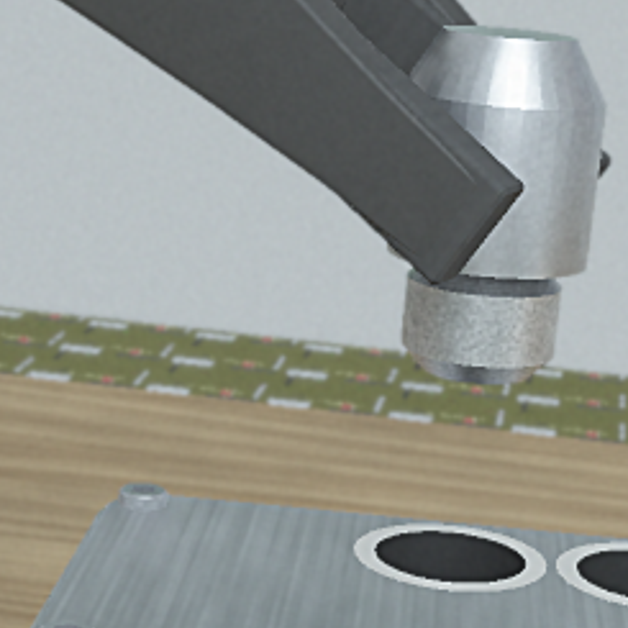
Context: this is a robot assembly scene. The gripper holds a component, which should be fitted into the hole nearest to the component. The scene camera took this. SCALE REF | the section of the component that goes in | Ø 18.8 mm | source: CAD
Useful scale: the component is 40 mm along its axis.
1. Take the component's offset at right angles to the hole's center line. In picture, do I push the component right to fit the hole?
No
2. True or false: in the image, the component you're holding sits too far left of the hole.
False
